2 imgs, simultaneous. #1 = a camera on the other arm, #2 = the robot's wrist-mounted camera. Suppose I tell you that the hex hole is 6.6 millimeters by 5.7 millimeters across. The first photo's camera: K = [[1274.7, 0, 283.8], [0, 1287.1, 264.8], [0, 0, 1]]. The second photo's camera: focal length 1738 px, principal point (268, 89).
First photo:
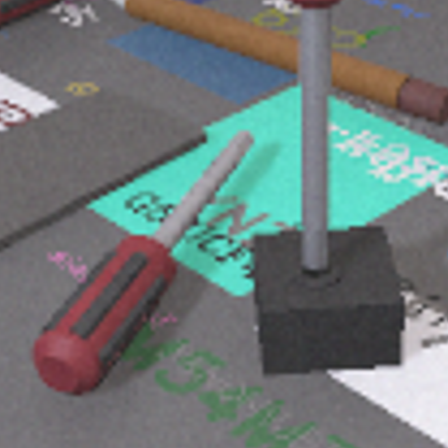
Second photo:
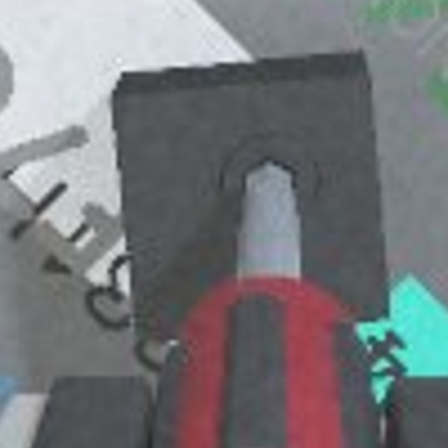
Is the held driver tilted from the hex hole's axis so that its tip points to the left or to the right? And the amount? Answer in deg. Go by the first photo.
0.0 degrees
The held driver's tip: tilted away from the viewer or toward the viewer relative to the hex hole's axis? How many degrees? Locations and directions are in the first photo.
0.0 degrees
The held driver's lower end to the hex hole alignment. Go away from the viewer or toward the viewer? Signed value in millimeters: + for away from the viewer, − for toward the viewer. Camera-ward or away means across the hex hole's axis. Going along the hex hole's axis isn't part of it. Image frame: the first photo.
0.1
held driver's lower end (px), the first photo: (316, 263)
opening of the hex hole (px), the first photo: (315, 269)
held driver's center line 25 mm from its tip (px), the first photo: (315, 159)
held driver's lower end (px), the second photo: (269, 186)
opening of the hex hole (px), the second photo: (269, 184)
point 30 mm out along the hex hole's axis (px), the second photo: (269, 255)
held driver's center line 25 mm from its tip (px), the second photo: (269, 245)
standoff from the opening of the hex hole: 1.6 mm
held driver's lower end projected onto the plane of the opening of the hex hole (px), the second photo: (269, 183)
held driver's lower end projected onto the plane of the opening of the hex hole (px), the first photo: (316, 270)
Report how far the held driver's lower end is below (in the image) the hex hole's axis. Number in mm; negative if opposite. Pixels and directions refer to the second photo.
-0.1
